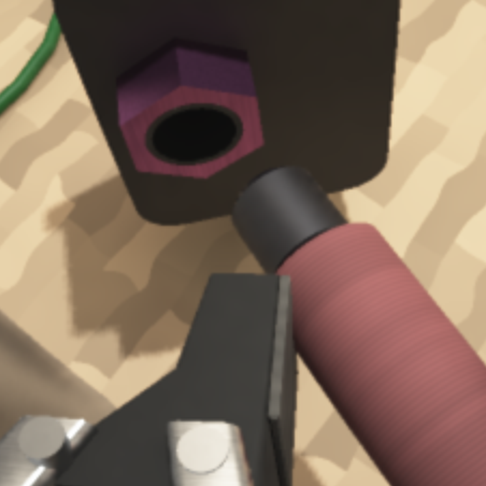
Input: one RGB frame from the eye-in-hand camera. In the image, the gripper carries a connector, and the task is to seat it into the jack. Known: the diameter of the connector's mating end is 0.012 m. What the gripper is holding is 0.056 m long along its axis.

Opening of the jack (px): (194,135)
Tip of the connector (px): (265,191)
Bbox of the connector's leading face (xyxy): [237, 167, 293, 214]
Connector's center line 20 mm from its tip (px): (350,307)
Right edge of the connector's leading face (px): (293,177)
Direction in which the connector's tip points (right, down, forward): [-0.56, -0.69, 0.45]
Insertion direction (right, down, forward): [-0.26, -0.83, 0.49]
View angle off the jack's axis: 53 deg
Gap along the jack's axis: 15.2 mm
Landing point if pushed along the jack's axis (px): (245,102)
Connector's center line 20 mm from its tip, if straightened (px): (298,331)

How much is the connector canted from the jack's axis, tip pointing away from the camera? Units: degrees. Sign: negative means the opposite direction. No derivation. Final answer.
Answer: 3

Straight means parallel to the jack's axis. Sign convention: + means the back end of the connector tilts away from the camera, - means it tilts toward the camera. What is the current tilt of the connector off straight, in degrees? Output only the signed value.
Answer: -3

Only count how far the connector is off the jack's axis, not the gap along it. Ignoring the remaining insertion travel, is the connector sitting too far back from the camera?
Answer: No.
